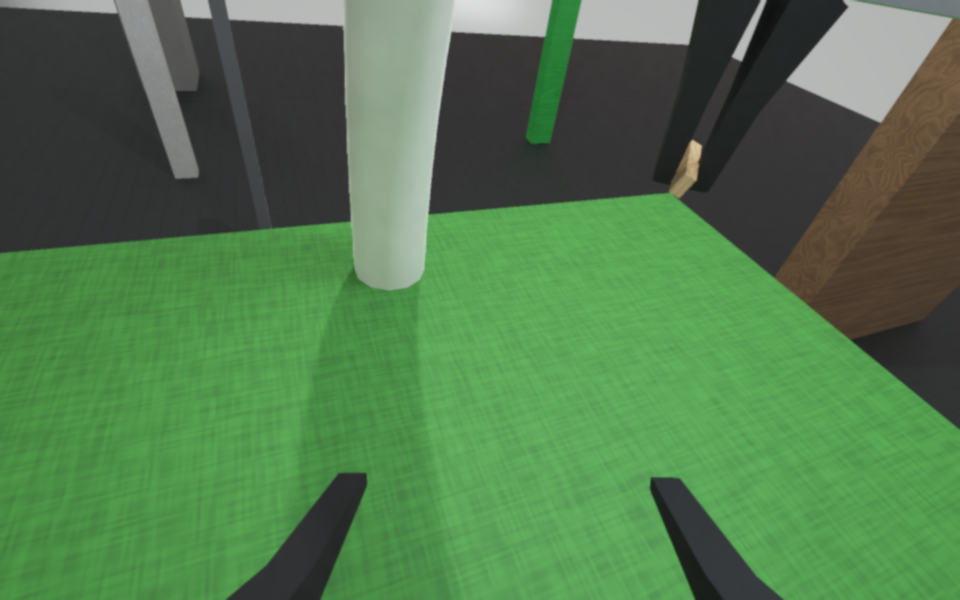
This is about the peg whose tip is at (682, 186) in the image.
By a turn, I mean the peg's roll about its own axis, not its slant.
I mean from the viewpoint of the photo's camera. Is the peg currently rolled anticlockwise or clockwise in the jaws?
Clockwise
